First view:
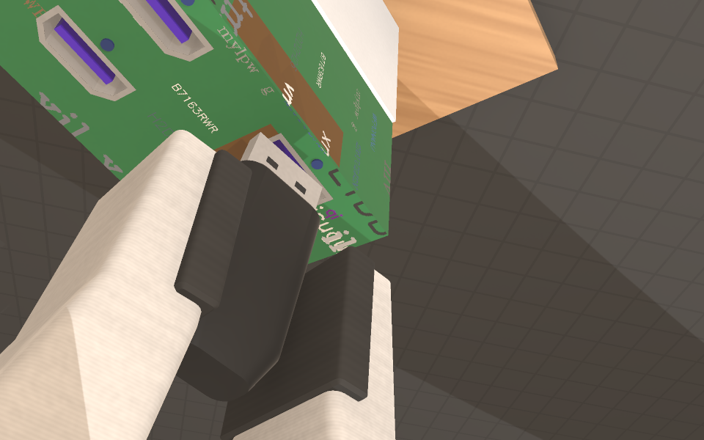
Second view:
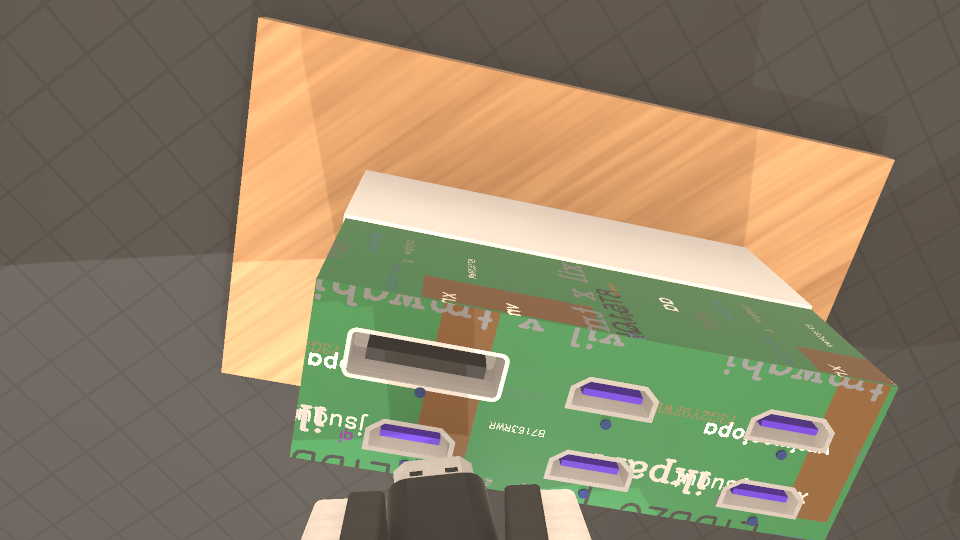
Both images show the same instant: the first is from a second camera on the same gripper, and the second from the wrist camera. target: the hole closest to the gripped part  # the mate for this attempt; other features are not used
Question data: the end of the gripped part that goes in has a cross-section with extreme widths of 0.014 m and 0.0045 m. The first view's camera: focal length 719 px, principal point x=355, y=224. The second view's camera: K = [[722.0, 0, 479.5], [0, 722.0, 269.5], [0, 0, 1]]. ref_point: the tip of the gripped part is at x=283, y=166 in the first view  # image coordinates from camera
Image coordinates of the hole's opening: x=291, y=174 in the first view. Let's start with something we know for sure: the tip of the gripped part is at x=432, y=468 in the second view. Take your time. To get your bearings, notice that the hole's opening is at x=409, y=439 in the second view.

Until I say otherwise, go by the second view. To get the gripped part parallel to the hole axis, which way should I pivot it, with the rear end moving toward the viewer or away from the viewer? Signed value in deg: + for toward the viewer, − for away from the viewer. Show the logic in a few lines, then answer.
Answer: If it were straight, the gripped part would be seen about 37° from end-on
It's seen about 34° from end-on
Its rear end leans 37 - 34 = 3° toward the viewer, so its tip points away from the viewer
Final answer: -3
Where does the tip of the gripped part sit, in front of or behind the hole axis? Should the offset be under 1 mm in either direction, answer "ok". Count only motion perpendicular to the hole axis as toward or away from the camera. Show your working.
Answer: The second view: tip at x=432, y=468, hole at x=409, y=439
The first view: tip at x=283, y=166, hole at x=291, y=174
Let g be the gap along the axis, d the offset away from the second view's camera, and s the offset to the right in the second view
s ≈ 4.5 mm
In the second view it looks 4.7 mm out along the axis: 0.57 g + 0.82 d - 0.02 s = 4.7
In the first view it looks -1.1 mm out along the axis: 0.67 g - 0.56 d - 0.49 s = -1.1
Solving: g = 4.1 mm, d = 3.0 mm
Final answer: Behind
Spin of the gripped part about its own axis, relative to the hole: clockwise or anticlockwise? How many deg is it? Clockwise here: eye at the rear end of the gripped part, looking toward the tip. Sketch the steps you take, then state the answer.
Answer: Across its tip, its midline runs from x=393, y=472 to x=471, y=464
Matched to the hole, that would run from x=394, y=464 to x=470, y=472
So it's rolled about 14° anticlockwise
Final answer: Anticlockwise, 14°
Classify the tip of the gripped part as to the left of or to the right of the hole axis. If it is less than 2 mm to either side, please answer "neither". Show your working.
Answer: Tip at x=432, y=468, hole at x=409, y=439
Gap along the axis ≈ 4.1 mm
Pushed straight in, it lands at x=433, y=455
Its miss has a component of 24.6 px to the right
Scale that way ≈ 5.43 px/mm
Offset = 24.6 / 5.43 = 4.5 mm
Final answer: Right
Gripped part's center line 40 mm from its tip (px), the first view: x=207, y=361
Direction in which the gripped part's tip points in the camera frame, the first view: [0.16, -0.66, 0.73]
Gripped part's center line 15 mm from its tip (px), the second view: x=439, y=522
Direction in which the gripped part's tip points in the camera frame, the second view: [-0.14, -0.31, 0.94]
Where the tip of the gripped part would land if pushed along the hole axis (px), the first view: x=286, y=150
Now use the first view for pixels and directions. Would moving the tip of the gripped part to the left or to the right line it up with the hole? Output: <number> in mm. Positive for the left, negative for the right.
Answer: -1.5
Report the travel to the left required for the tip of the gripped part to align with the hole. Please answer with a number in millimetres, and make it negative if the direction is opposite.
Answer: -1.5
